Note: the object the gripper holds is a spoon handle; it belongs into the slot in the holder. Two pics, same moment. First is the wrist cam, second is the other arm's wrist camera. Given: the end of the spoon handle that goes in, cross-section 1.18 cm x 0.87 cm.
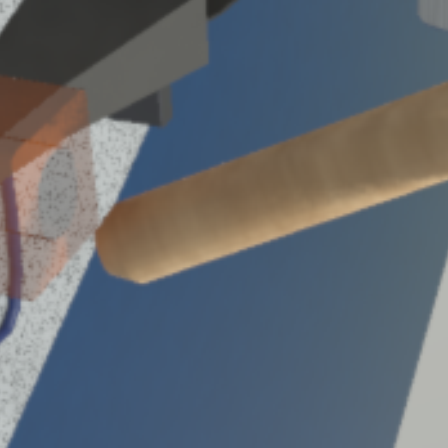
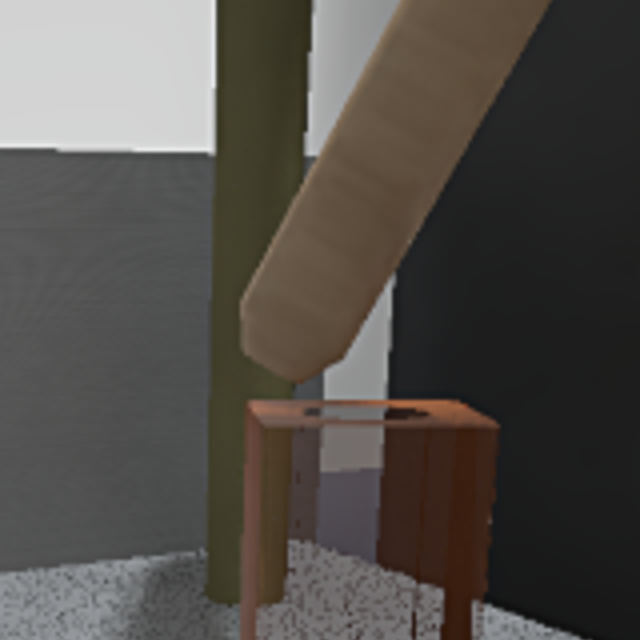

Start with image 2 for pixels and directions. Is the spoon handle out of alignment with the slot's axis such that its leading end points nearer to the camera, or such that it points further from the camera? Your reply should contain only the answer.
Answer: Further
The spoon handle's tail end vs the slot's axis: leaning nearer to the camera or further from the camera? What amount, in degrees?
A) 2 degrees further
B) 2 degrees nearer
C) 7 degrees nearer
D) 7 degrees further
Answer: C
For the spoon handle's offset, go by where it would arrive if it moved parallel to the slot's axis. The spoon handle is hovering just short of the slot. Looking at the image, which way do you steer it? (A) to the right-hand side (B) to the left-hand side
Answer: A
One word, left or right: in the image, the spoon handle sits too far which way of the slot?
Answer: left
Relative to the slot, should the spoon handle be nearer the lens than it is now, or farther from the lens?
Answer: Farther
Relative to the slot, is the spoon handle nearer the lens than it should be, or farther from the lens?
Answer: Nearer
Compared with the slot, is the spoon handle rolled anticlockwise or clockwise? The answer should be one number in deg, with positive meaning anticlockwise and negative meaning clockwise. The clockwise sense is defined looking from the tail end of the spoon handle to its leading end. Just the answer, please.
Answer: -17
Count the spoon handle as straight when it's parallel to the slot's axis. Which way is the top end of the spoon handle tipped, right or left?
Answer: It's tipped right.
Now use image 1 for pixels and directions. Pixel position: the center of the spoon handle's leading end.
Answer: (107, 251)
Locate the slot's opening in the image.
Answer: (58, 193)
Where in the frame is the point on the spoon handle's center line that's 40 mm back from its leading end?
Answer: (363, 160)
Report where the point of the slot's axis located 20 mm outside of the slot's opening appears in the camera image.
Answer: (192, 220)
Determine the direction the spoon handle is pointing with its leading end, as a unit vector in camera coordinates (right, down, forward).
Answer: [-0.88, 0.35, 0.33]
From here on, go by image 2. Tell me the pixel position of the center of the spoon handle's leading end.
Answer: (272, 365)
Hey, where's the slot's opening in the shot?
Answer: (365, 412)
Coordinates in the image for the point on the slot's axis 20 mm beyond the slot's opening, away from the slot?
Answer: (377, 208)
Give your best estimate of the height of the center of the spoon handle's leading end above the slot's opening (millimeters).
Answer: 5.1 mm
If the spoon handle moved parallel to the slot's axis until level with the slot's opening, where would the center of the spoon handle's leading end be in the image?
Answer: (271, 416)
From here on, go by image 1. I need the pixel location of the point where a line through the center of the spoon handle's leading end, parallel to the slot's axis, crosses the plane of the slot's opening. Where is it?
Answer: (75, 244)
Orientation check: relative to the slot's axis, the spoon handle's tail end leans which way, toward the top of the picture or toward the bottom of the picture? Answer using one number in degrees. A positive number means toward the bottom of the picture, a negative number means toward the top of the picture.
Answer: -27
